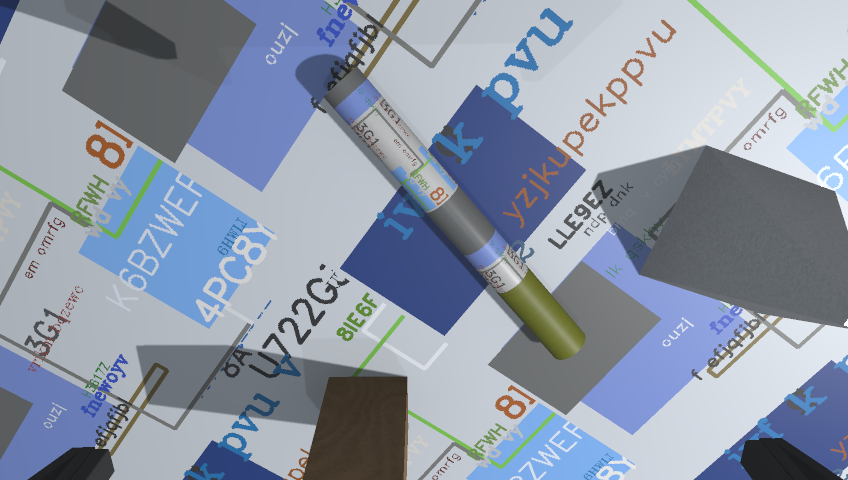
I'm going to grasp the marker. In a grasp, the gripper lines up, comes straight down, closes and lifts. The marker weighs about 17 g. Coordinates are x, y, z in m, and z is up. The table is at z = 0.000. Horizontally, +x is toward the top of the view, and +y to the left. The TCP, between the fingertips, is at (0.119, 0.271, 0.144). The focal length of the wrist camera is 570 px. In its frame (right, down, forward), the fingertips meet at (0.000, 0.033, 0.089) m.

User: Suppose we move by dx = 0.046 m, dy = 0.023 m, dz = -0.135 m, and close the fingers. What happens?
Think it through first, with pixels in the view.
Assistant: Open fingertips: (216, 74) and (497, 71)
Their height above the table: 0.009 m
Way in: clear.
The fingers overlap it by 0.006 m from their tips.
They meet a corner or a slope.
That's too steep for friction to hold.
Answer: It slips out as the fingers close.

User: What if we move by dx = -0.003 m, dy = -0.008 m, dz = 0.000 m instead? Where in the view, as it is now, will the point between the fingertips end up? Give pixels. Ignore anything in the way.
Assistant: (477, 471)
